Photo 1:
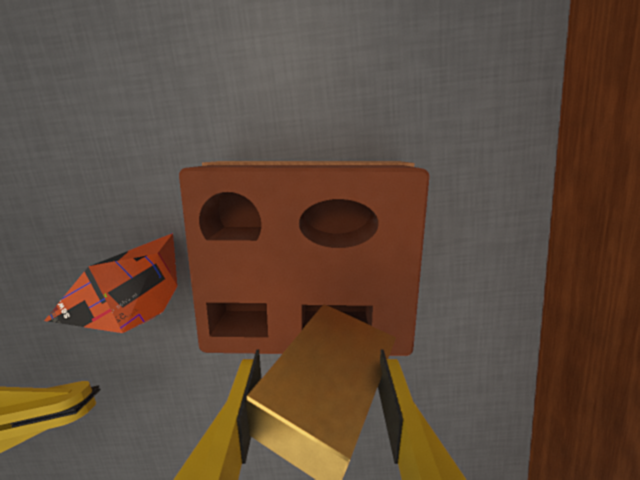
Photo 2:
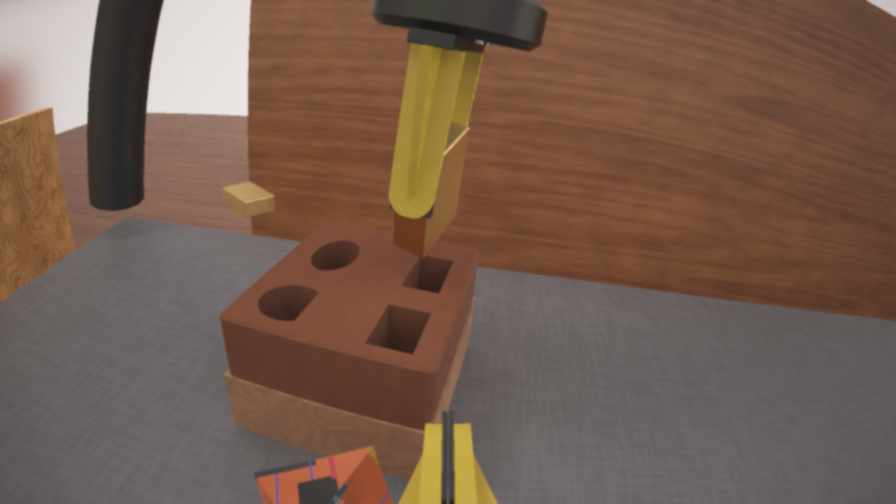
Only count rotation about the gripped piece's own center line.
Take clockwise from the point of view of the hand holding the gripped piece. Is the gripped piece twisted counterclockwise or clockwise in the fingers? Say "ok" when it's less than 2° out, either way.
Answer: clockwise
